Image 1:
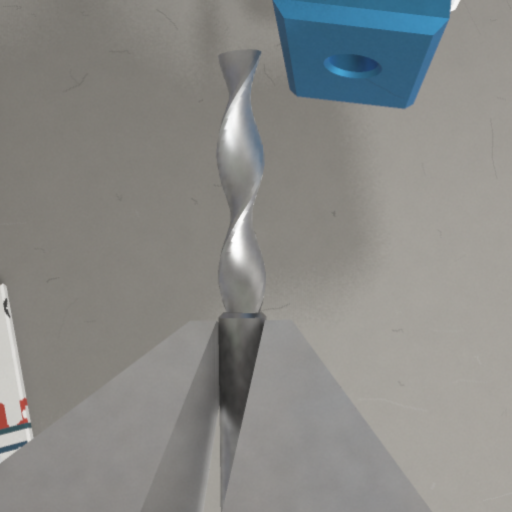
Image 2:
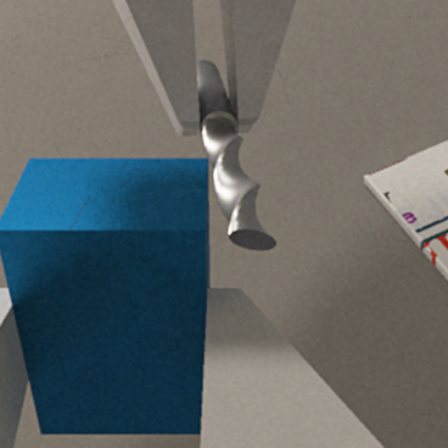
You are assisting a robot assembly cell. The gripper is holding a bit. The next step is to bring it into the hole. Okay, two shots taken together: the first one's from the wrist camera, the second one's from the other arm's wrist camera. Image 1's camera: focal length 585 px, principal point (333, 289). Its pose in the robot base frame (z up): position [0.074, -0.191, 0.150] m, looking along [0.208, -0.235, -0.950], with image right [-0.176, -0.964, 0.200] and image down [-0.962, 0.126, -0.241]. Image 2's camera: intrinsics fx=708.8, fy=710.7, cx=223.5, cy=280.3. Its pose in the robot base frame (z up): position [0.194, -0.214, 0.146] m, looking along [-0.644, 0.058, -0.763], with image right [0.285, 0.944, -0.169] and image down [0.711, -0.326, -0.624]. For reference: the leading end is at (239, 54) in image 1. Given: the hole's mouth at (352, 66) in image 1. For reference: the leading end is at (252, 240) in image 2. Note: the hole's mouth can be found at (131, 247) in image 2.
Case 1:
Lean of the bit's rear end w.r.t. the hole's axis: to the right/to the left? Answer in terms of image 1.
Right
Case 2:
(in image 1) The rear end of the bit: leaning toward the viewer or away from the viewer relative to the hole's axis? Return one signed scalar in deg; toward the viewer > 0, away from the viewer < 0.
-1
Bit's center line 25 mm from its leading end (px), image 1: (241, 223)
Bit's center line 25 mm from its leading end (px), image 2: (229, 162)
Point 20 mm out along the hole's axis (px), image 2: (144, 178)
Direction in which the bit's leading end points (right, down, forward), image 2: [0.12, 0.57, -0.82]
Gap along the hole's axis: 0.5 mm
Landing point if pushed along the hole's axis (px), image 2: (252, 241)
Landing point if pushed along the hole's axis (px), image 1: (239, 51)
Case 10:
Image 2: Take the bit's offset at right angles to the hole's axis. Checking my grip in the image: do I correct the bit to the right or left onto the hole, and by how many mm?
Left, 16.8 mm
